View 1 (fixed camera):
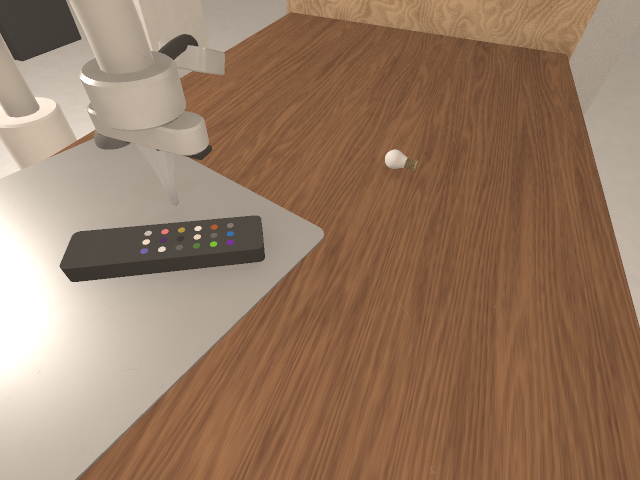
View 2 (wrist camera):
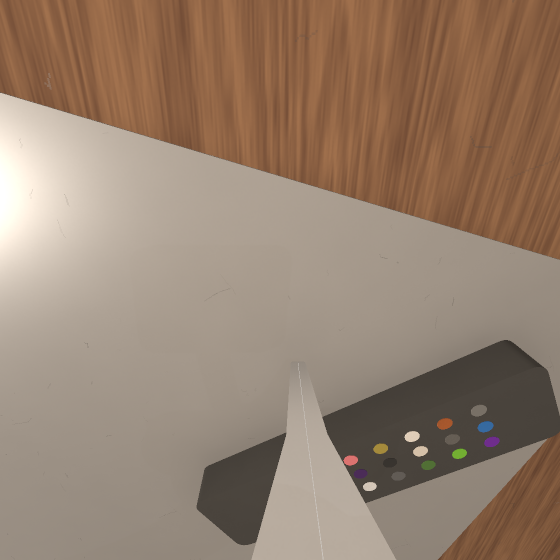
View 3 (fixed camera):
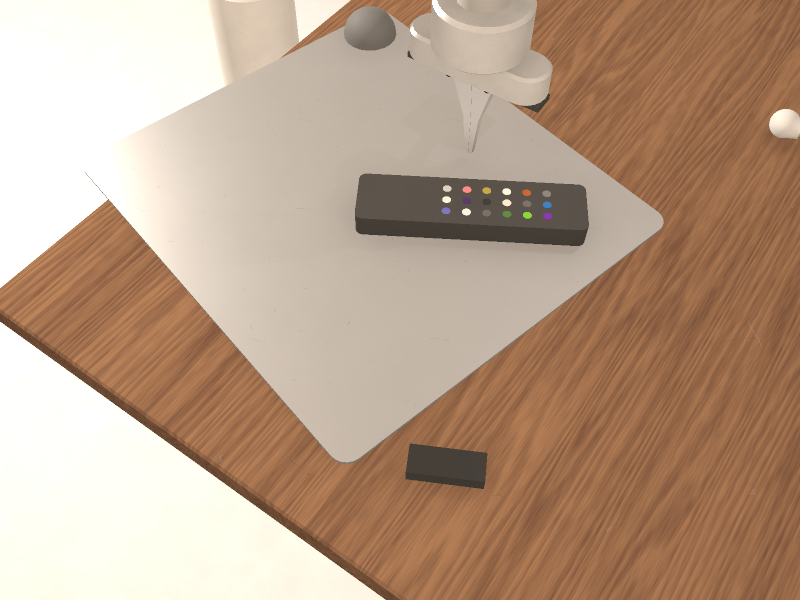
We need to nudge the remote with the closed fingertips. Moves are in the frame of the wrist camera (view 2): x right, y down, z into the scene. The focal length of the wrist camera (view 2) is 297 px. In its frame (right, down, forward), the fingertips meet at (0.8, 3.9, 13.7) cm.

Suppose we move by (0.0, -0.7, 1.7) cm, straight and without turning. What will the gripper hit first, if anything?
The table
